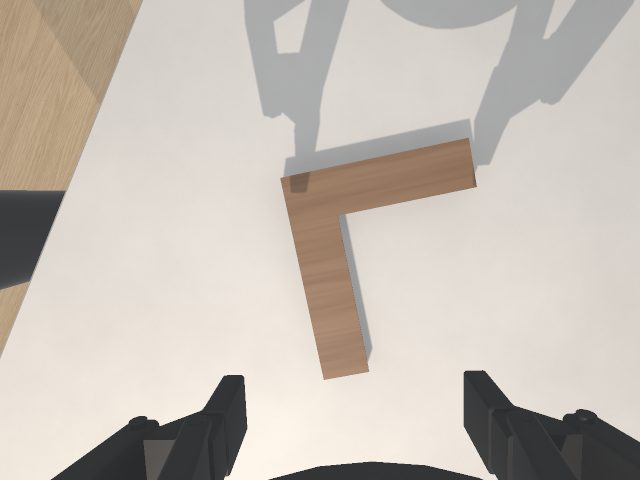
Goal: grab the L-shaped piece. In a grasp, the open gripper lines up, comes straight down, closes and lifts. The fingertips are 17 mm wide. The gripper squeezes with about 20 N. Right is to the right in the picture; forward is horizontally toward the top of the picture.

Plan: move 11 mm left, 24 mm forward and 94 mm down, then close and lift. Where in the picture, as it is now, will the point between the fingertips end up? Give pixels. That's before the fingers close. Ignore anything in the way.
[327, 273]

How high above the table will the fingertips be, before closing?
6 mm

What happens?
It's held firmly, and lifts cleanly.
